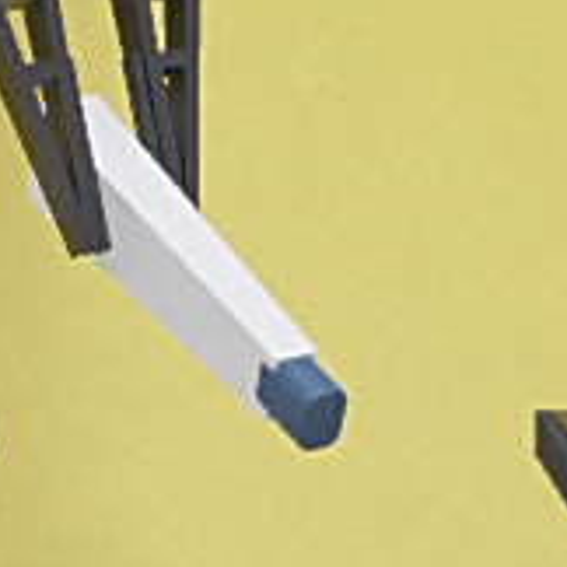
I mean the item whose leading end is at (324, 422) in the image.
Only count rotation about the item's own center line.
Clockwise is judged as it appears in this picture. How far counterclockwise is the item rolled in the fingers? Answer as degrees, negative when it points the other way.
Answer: 0.0
